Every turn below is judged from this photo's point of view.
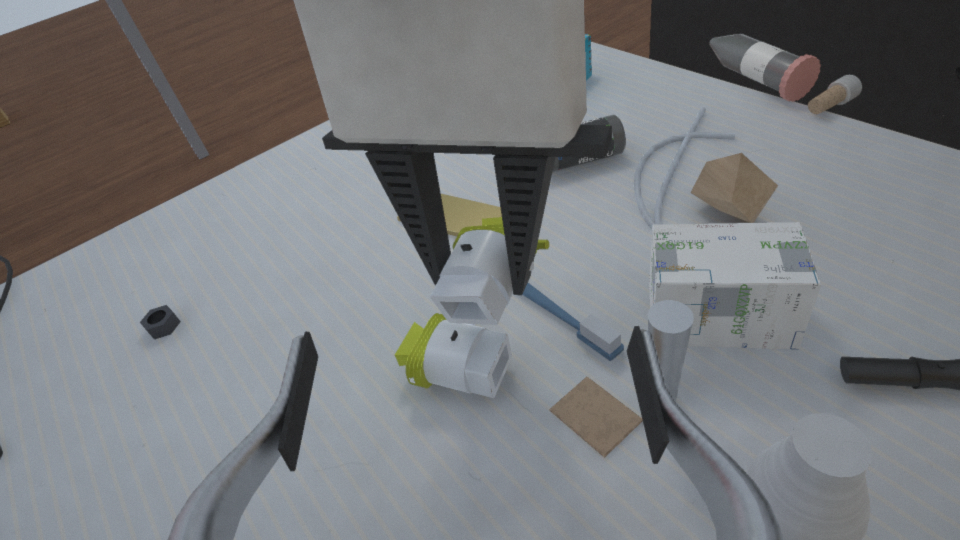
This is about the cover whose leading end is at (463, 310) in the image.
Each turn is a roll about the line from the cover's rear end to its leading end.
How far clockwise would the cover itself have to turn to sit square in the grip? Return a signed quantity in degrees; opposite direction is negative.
+15
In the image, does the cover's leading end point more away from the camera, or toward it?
toward
